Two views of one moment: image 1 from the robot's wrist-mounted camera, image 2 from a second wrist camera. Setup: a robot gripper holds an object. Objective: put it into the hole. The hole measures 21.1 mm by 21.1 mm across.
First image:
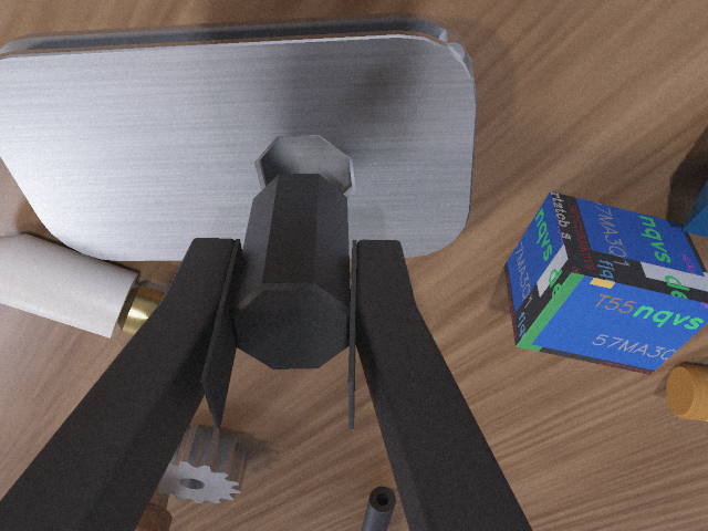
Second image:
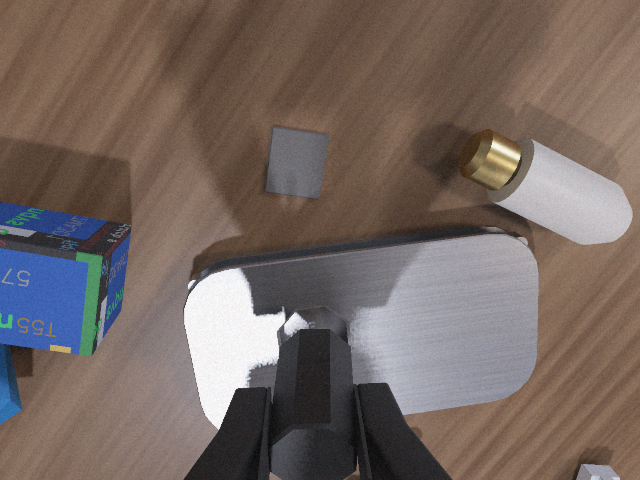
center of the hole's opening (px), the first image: (305, 177)
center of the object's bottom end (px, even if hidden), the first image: (301, 212)
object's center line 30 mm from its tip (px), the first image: (294, 302)
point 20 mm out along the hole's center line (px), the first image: (293, 234)
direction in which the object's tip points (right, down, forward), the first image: [-0.03, -0.61, 0.79]
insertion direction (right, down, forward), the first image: [0.07, -0.71, 0.70]
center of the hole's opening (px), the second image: (314, 340)
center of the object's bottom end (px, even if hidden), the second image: (315, 356)
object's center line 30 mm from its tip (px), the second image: (313, 434)
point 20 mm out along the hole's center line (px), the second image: (320, 374)
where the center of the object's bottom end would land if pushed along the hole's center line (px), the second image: (312, 337)
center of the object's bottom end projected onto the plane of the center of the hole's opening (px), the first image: (308, 180)
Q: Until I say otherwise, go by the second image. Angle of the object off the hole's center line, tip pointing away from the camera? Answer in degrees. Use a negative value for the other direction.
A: -7
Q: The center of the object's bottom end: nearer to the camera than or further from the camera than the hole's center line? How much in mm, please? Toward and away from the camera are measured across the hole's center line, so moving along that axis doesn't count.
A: nearer, 1.0 mm
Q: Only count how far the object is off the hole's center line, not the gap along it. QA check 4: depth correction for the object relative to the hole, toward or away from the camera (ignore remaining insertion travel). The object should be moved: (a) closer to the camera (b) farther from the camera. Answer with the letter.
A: b
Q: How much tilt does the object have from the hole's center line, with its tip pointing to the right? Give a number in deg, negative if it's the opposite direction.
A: 7
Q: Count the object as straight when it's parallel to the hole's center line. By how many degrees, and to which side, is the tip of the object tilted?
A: 7° to the right
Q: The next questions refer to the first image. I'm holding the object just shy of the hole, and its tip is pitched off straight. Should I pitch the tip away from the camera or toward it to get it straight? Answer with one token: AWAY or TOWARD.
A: TOWARD
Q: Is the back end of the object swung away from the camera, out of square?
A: No
